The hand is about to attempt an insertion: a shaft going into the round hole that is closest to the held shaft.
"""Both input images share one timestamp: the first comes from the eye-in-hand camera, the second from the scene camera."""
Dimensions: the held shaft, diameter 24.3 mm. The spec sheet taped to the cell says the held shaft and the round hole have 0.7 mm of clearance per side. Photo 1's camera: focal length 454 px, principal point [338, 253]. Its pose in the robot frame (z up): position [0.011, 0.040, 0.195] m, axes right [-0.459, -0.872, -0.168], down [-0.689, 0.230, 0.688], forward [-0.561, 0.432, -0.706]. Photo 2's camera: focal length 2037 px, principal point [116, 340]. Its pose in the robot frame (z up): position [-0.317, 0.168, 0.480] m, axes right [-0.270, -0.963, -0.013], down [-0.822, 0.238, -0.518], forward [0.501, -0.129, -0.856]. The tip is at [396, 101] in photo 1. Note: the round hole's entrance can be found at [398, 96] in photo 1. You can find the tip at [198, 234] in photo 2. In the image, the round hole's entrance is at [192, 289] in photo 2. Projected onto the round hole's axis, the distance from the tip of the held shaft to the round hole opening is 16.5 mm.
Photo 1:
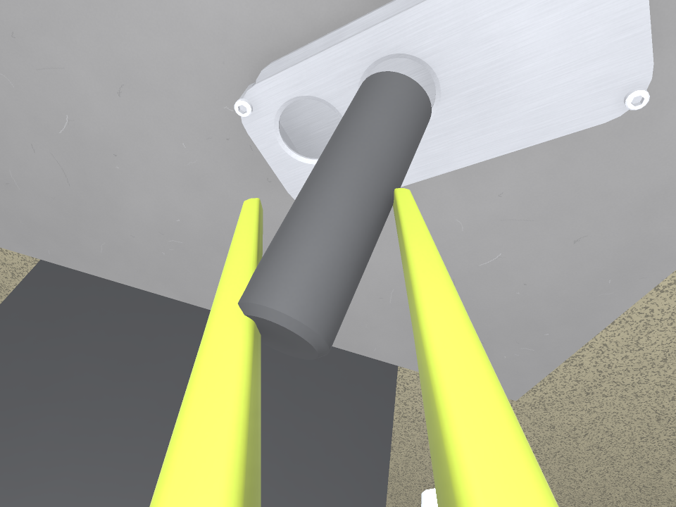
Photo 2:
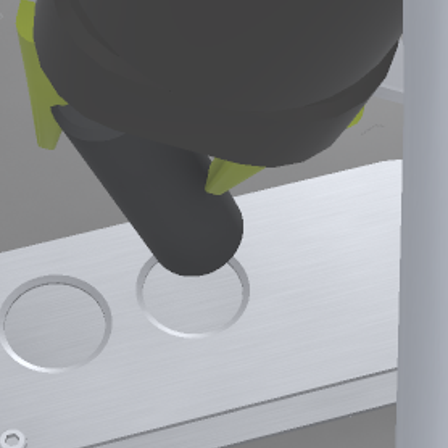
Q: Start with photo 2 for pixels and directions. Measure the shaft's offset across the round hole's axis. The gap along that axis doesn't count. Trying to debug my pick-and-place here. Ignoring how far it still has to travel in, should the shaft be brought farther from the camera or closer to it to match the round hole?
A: Closer

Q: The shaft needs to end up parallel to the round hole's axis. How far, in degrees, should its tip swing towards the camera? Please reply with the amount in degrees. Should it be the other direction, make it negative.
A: 12

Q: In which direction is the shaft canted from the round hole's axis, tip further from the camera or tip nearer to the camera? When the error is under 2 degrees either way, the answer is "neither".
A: Further
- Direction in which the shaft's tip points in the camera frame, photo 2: [0.28, 0.33, 0.90]
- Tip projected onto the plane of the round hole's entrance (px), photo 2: [196, 270]

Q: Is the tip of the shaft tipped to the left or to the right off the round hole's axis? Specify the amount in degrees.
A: 15 degrees right

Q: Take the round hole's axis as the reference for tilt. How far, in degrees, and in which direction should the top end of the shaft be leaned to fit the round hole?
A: 15° to the right
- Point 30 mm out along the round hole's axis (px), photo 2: [195, 222]
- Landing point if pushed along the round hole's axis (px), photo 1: [399, 79]
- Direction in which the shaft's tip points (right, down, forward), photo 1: [0.38, -0.80, 0.47]
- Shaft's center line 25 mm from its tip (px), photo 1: [368, 156]
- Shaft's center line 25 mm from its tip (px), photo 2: [172, 195]
